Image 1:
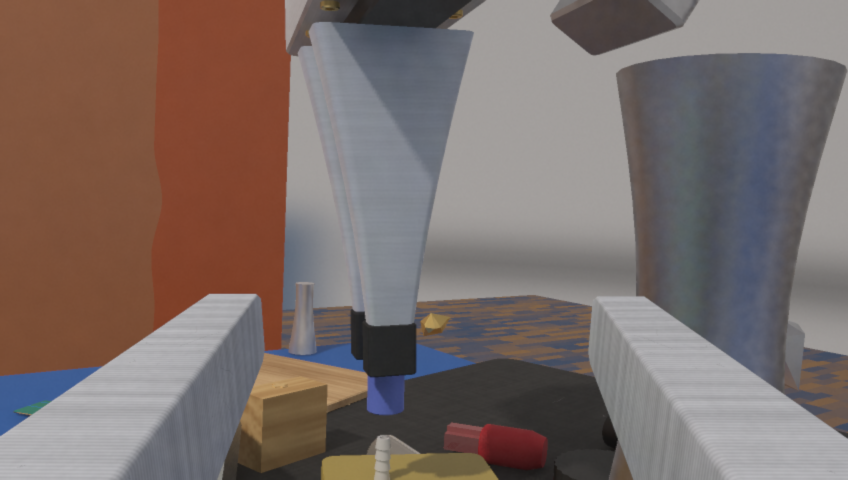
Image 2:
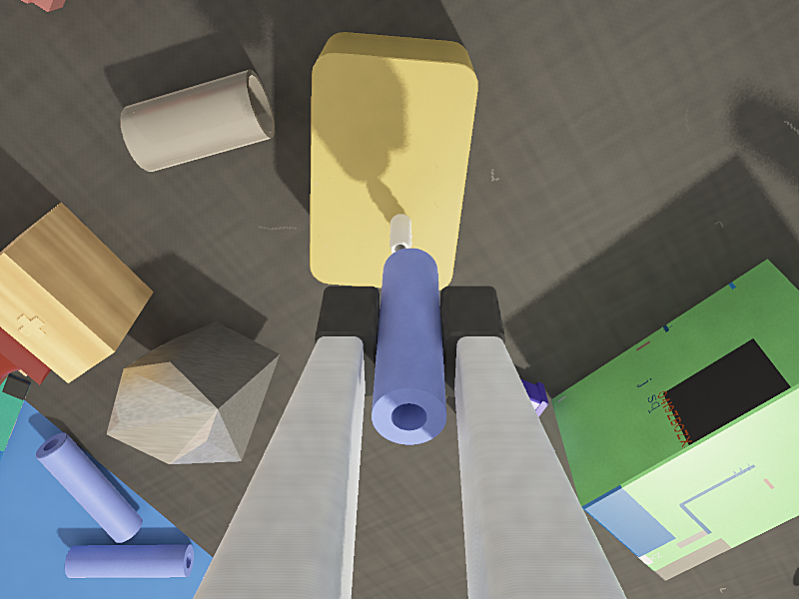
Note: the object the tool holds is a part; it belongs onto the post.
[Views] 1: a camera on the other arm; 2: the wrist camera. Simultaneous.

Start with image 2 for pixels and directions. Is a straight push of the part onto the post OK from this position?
Not yet. Shift the part 2.1 mm left. Then slide it straight on.
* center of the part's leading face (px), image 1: (385, 410)
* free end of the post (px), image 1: (383, 437)
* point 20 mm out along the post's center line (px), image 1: (386, 370)
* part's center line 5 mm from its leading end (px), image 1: (385, 393)
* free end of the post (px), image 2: (400, 249)
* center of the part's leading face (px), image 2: (410, 271)
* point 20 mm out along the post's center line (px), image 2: (398, 300)
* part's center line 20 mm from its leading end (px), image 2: (409, 330)
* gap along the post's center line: 8.8 mm
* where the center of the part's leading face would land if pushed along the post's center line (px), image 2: (410, 250)
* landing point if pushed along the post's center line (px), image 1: (384, 439)
